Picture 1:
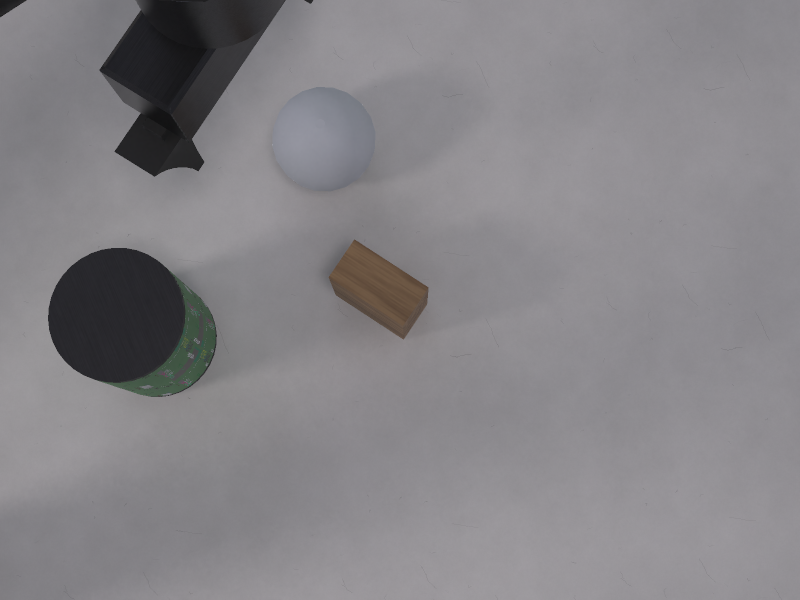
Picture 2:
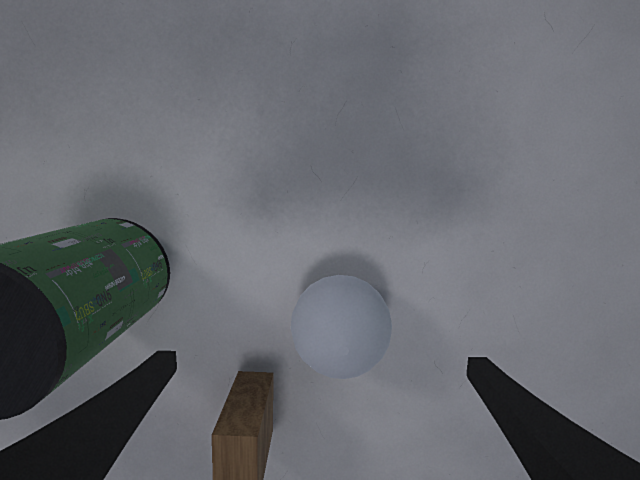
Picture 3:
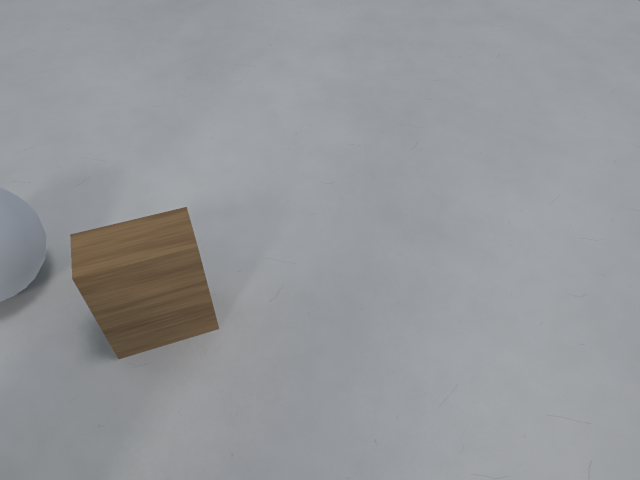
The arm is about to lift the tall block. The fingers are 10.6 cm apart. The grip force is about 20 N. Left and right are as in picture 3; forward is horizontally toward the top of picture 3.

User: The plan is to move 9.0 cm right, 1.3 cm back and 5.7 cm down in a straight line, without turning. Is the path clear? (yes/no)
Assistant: yes
